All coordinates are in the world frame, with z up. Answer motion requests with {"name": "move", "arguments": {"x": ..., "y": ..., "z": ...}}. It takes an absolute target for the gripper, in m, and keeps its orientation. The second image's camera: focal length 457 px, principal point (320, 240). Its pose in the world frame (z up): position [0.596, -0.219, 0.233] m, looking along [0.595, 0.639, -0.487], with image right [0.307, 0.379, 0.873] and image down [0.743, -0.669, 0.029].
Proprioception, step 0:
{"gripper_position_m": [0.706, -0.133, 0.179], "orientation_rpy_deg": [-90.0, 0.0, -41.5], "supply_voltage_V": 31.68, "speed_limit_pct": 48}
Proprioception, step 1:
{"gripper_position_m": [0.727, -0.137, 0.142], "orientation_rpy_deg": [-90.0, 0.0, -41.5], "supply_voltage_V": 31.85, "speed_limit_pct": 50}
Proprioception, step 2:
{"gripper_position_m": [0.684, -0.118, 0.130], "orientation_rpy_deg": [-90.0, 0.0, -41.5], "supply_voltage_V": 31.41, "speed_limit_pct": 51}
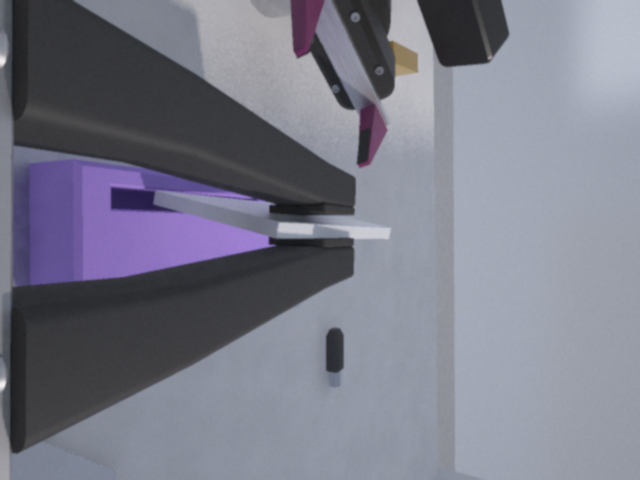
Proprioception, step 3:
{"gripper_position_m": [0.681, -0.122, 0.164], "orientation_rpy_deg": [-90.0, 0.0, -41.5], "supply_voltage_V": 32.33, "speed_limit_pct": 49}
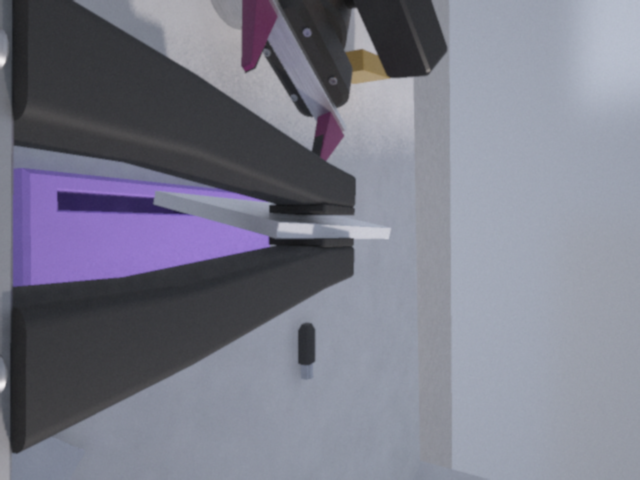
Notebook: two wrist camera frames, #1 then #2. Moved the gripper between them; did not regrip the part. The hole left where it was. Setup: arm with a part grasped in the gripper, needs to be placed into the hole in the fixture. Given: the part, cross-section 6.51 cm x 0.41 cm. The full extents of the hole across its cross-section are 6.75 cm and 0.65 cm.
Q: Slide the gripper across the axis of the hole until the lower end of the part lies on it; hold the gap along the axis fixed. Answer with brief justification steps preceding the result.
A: Now at [0.681, -0.122, 0.164]
Move by [-0.004, -0.005, 0.000]
x: 0.681 - 0.004 = 0.677
y: -0.122 - 0.005 = -0.127
z: 0.164 + 0.000 = 0.164
=> {"name": "move", "arguments": {"x": 0.677, "y": -0.127, "z": 0.164}}
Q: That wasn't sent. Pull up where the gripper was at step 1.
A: [0.727, -0.137, 0.142]
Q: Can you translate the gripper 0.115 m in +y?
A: {"name": "move", "arguments": {"x": 0.681, "y": -0.007, "z": 0.164}}
